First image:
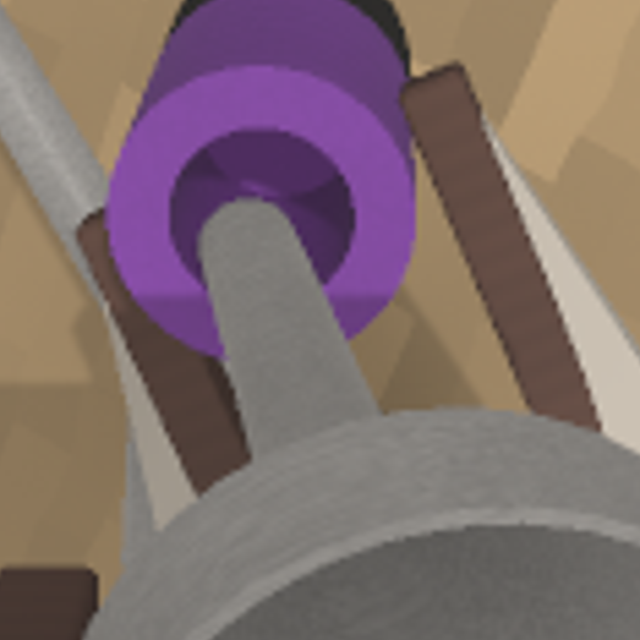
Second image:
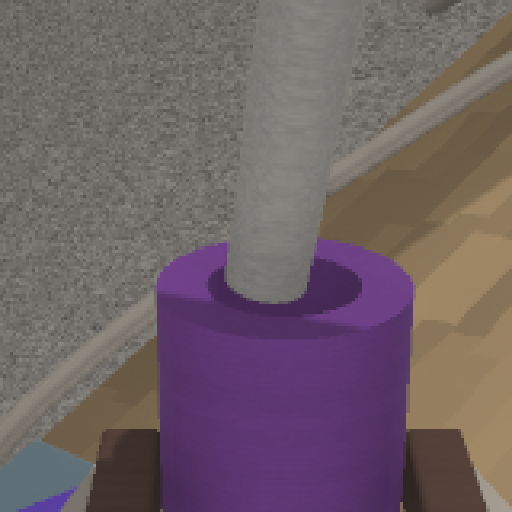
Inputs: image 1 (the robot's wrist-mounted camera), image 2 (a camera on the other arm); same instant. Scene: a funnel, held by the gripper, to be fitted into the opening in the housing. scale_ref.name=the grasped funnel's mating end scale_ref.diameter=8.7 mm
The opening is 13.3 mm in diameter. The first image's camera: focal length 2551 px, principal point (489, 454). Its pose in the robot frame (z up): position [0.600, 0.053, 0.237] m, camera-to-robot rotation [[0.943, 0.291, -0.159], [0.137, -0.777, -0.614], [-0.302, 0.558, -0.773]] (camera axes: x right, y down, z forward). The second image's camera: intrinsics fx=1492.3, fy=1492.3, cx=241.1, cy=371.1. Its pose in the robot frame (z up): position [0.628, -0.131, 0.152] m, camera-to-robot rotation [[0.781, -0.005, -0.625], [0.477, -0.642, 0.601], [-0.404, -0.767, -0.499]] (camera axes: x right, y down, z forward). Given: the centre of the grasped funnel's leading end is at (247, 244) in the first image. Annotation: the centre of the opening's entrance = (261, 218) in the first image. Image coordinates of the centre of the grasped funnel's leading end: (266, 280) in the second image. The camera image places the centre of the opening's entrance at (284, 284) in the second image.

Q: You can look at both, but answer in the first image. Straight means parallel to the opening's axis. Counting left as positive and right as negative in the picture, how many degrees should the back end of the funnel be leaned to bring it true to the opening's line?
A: 11°
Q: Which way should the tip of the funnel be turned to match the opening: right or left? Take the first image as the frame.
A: Right
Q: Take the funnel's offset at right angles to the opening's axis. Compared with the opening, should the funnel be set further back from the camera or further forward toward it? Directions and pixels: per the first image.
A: Further forward
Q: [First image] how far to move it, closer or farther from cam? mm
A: closer, 1.8 mm
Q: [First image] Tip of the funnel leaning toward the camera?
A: Yes
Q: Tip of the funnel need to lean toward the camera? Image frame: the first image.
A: No
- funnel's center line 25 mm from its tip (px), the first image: (300, 391)
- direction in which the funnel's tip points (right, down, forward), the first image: [-0.22, -0.44, 0.87]
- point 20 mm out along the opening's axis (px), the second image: (287, 51)
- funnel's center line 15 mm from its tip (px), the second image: (292, 119)
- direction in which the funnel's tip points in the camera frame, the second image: [-0.13, 0.80, 0.58]
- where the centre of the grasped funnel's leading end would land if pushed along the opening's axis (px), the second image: (266, 289)
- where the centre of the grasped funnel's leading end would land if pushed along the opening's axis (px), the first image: (248, 241)
